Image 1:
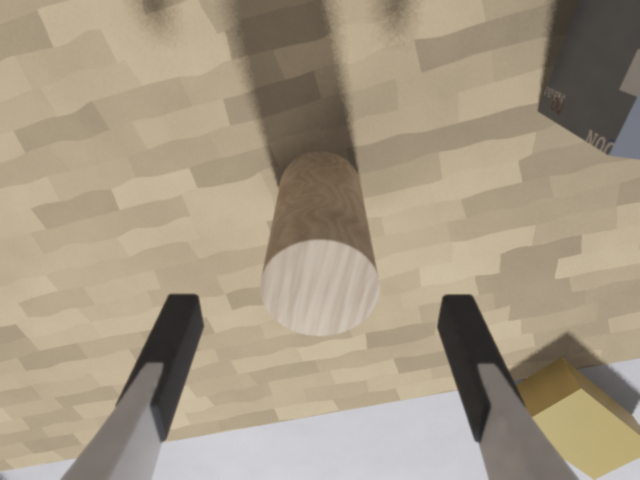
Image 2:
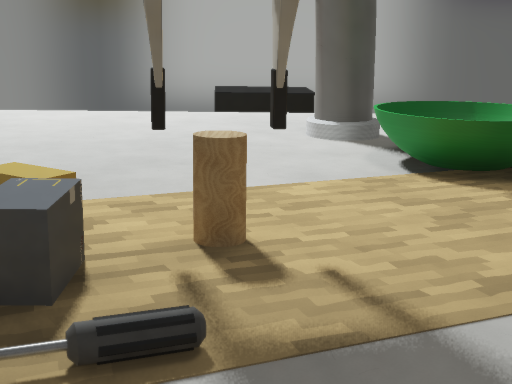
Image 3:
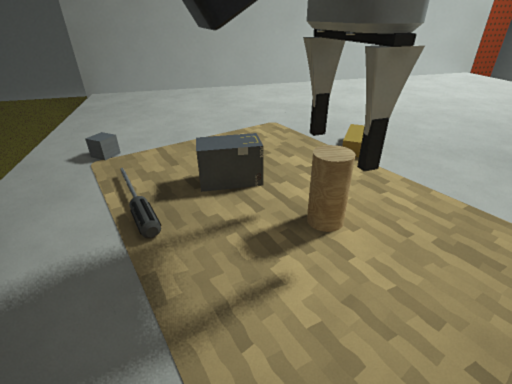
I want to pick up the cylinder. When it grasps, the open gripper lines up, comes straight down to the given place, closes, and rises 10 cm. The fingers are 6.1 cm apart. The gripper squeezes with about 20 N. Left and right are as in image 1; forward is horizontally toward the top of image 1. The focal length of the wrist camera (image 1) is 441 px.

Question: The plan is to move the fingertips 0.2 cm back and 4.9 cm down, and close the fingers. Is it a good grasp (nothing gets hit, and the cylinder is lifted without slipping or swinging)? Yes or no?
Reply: Yes

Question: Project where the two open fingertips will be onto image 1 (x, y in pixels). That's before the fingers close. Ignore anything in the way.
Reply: (235, 225) and (407, 225)

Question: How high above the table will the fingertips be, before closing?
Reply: 1.6 cm

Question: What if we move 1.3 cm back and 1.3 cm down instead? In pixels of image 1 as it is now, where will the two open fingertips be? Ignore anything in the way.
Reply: (218, 315) and (423, 315)

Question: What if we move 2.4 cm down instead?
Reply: (220, 258) and (420, 259)

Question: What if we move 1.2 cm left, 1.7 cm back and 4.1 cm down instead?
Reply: (203, 272) and (373, 272)

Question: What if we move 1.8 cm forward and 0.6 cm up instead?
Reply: (185, 263) and (455, 263)
